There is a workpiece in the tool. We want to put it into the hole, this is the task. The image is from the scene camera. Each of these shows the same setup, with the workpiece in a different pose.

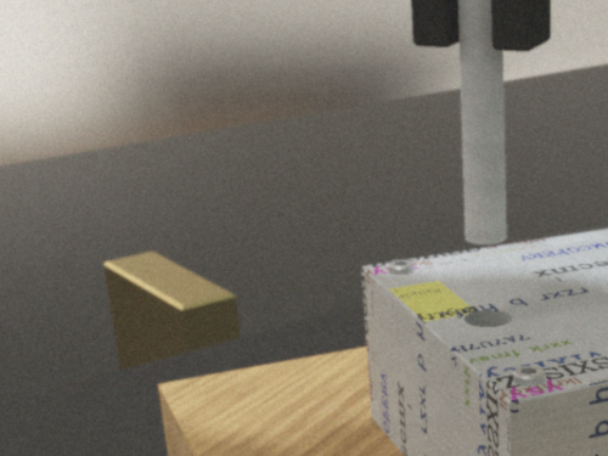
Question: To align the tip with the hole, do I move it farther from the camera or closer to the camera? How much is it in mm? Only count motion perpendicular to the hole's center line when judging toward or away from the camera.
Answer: 0.0 mm
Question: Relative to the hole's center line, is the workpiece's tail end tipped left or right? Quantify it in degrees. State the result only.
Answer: 0.0°
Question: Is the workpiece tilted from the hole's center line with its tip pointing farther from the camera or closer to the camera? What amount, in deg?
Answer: 0.0°
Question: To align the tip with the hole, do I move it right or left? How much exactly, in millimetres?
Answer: 0.0 mm
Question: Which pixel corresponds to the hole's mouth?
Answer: [487, 318]
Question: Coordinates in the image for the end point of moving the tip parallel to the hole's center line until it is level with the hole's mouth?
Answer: [487, 318]
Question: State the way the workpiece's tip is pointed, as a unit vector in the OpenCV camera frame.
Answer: [0.00, 0.91, 0.41]

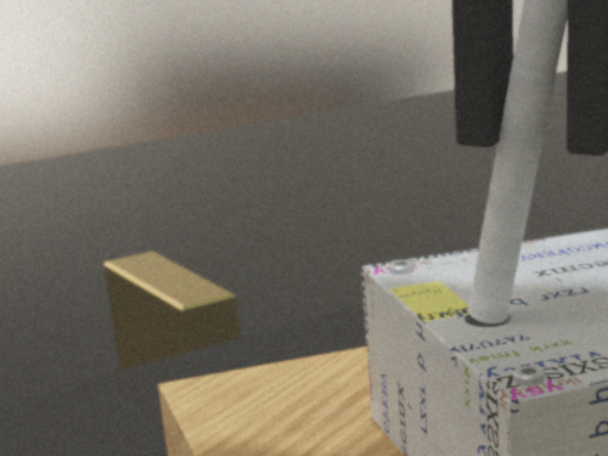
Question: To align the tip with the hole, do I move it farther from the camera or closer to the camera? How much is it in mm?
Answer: 0.2 mm closer
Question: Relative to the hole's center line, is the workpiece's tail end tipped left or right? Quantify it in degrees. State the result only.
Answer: 10.5° right
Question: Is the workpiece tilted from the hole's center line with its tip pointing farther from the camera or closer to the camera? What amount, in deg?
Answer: 10.6° farther
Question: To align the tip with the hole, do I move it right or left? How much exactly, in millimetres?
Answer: 0.0 mm
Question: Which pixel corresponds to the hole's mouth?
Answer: [487, 318]
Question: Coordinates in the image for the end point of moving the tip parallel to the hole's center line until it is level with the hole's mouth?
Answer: [487, 318]
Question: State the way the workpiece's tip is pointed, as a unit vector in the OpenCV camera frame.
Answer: [-0.19, 0.81, 0.56]

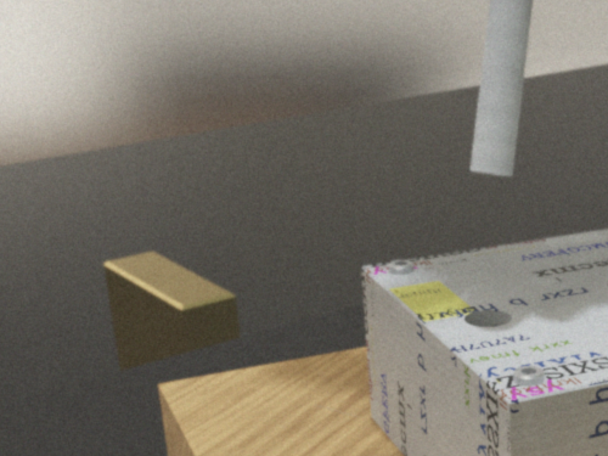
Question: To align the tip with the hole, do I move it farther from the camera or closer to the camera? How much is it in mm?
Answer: 1.2 mm farther
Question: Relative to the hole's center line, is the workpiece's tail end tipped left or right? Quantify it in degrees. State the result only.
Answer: 8.2° right
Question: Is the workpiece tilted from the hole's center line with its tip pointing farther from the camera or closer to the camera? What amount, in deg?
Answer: 17.2° closer
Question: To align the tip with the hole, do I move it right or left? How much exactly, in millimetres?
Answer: 1.0 mm left
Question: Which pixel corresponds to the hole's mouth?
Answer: [487, 318]
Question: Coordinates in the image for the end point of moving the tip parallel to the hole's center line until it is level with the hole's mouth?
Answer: [494, 321]
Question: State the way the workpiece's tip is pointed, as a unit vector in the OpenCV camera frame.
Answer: [-0.12, 0.99, 0.12]

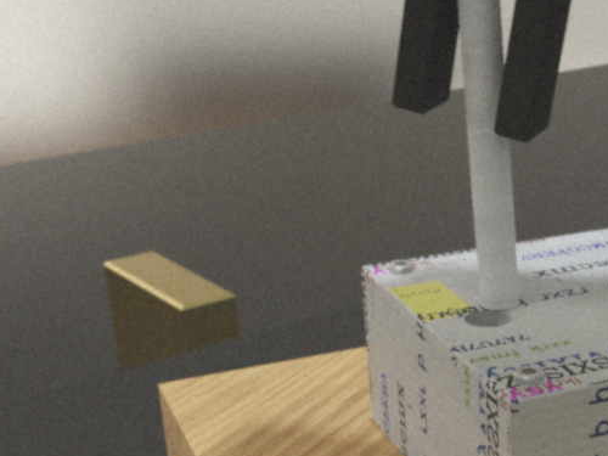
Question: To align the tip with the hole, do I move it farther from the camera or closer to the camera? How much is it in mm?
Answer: 6.1 mm closer
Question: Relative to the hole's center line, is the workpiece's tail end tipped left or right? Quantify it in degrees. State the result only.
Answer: 2.7° left
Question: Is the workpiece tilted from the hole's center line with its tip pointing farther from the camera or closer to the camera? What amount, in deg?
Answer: 0.6° closer
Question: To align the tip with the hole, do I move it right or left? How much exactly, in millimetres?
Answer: 2.0 mm left
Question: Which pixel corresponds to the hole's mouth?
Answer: [487, 318]
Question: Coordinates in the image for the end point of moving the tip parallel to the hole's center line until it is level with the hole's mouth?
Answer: [500, 304]
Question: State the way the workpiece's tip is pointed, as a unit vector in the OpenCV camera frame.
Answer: [0.05, 0.91, 0.41]

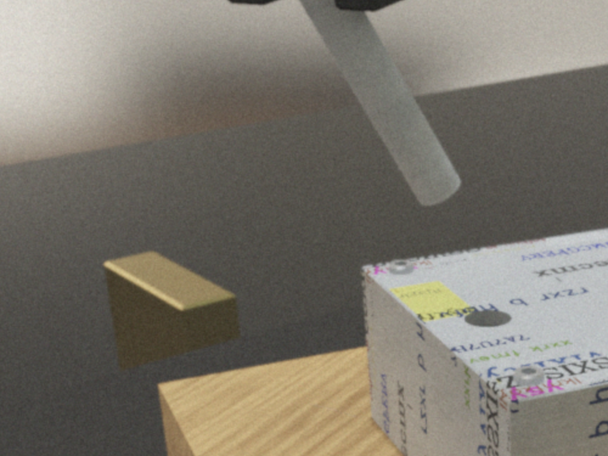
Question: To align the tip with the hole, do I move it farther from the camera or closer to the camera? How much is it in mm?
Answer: 19.0 mm farther
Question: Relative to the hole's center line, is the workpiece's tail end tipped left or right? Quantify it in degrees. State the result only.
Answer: 24.8° left
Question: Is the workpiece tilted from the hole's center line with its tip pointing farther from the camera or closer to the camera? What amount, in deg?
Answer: 14.3° farther
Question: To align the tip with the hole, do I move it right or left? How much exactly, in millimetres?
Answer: 6.5 mm right
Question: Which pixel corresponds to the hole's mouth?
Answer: [487, 318]
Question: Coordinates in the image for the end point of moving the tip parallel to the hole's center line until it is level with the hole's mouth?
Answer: [446, 367]
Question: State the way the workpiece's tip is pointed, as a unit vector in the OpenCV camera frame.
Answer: [0.41, 0.69, 0.59]

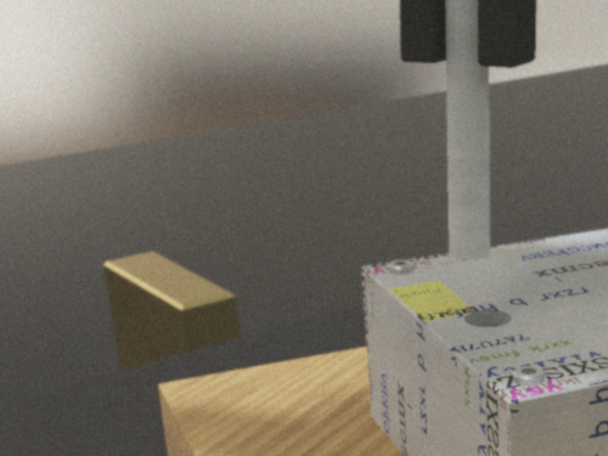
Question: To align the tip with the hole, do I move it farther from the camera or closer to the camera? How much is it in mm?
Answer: 1.6 mm closer
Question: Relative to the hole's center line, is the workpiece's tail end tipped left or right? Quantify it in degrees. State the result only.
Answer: 1.1° right
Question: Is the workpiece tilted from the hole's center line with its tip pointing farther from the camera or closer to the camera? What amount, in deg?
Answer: 3.3° closer
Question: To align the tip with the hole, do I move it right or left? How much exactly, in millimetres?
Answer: 2.6 mm right
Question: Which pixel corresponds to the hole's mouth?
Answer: [487, 318]
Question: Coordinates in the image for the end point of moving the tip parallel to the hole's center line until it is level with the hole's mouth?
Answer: [471, 315]
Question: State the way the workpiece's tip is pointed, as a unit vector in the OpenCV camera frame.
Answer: [-0.01, 0.93, 0.36]

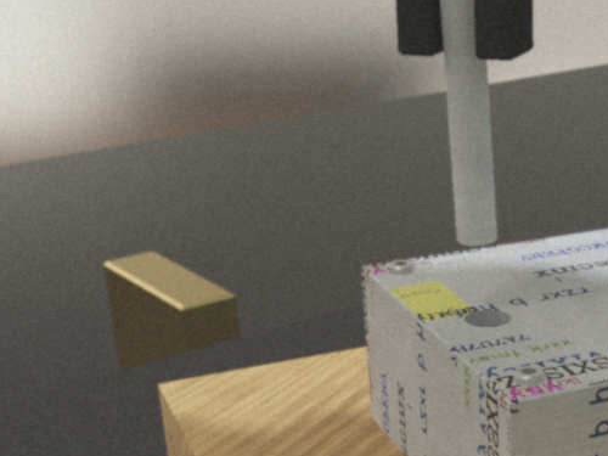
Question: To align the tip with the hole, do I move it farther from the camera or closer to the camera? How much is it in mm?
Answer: 5.9 mm closer
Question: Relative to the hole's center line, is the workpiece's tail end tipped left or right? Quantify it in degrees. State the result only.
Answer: 1.9° left
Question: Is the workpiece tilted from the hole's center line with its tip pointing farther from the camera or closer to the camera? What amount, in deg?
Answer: 4.8° farther
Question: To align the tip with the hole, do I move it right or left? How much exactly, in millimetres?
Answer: 1.4 mm right
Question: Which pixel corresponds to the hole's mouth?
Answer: [487, 318]
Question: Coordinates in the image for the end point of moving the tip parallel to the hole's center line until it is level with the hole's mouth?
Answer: [478, 305]
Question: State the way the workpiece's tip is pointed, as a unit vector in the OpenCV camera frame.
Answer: [0.03, 0.87, 0.49]

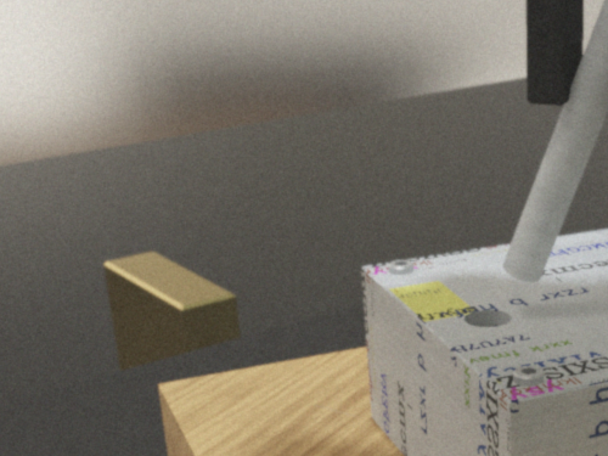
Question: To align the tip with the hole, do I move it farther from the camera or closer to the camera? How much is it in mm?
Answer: 1.2 mm closer
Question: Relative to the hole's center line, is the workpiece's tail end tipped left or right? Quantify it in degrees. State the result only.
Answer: 20.2° right
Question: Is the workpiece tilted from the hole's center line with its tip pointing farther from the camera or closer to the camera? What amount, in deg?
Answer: 6.5° farther
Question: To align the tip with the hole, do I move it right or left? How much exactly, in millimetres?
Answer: 5.5 mm left
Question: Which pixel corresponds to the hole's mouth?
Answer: [487, 318]
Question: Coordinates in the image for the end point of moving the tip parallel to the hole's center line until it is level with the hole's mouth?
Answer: [522, 315]
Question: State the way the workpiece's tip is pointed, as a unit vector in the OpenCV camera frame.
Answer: [-0.35, 0.81, 0.47]
